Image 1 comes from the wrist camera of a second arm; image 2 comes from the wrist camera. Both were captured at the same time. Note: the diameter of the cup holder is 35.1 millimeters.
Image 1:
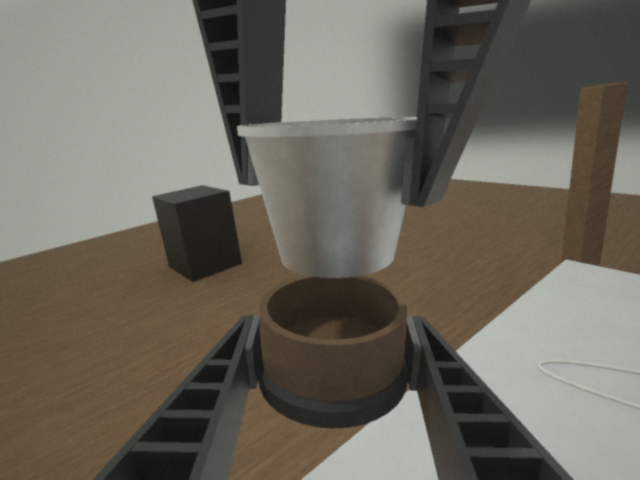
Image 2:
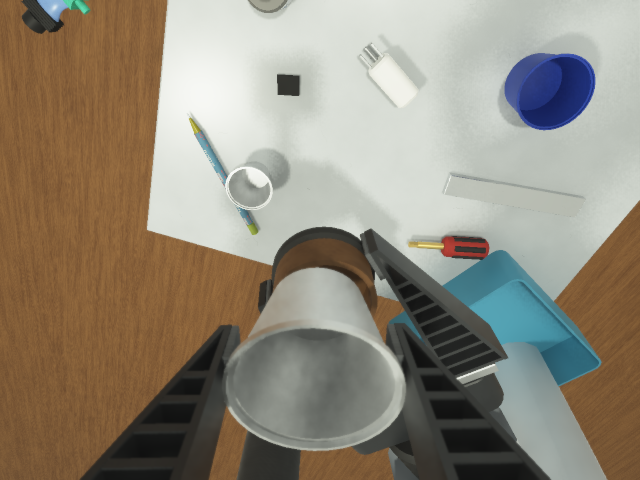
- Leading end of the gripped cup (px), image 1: [337, 255]
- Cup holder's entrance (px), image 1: [332, 302]
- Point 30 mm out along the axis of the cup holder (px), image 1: [332, 193]
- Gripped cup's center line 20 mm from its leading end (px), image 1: [335, 184]
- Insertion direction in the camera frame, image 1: [0.01, 0.94, 0.33]
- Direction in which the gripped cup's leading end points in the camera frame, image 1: [0.05, 0.95, 0.31]
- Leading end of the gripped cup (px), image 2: [317, 306]
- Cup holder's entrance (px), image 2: [324, 304]
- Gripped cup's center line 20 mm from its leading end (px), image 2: [315, 349]
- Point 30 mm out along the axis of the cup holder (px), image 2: [327, 367]
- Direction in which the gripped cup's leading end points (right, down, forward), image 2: [0.02, -0.49, 0.87]
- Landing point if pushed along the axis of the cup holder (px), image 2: [316, 287]
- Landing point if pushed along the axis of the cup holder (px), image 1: [337, 289]

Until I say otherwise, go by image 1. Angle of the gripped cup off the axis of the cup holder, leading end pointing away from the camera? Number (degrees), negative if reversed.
-1

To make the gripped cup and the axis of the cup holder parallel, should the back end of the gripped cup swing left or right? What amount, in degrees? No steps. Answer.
2° right

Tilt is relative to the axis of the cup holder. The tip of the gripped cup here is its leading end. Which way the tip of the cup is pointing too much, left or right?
It points too much to the right.

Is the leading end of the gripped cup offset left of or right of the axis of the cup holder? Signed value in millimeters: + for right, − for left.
1

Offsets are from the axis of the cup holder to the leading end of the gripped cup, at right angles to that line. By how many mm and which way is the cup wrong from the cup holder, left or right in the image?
1 mm right

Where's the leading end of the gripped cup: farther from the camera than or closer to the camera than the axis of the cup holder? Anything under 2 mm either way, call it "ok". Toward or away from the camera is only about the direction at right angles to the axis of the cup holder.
Farther

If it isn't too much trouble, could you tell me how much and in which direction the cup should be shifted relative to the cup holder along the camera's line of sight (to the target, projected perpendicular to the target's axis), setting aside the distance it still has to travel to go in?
8 mm toward the camera

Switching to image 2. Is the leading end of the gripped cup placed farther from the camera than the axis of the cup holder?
No

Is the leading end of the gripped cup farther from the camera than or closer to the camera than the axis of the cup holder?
Closer
